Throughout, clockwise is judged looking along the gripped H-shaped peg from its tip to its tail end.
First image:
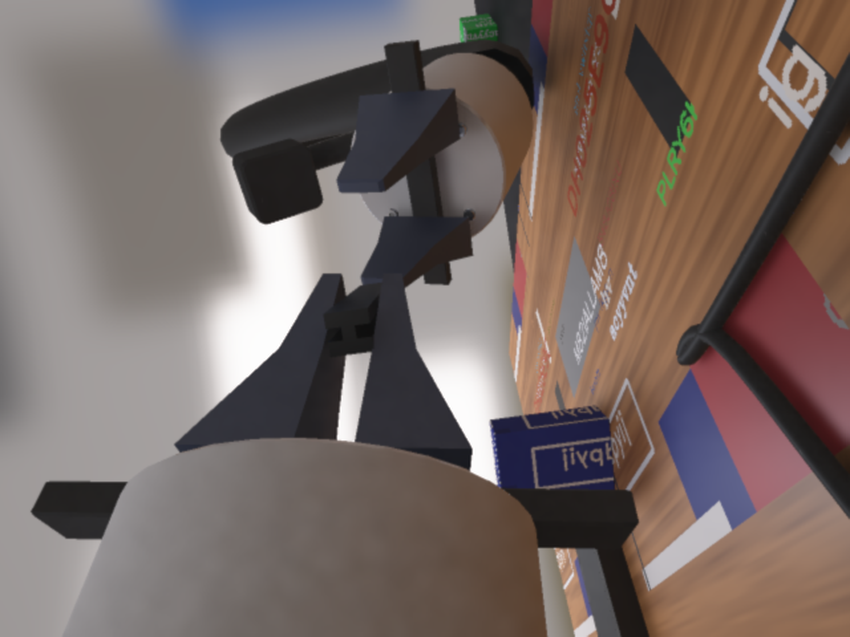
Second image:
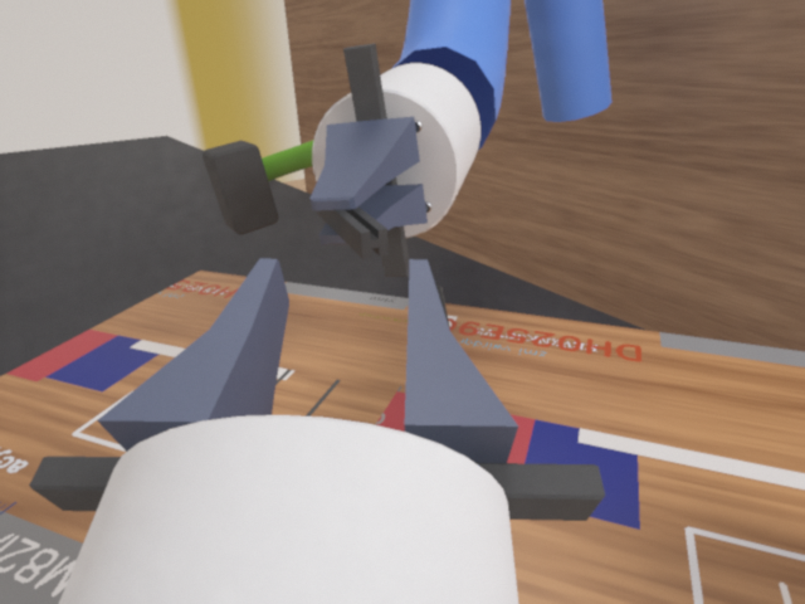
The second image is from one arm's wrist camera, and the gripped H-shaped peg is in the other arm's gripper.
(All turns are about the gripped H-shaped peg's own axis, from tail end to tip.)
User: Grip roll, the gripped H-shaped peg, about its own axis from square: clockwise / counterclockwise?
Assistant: clockwise
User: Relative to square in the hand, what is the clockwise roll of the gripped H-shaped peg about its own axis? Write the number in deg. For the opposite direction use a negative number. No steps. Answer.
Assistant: 8
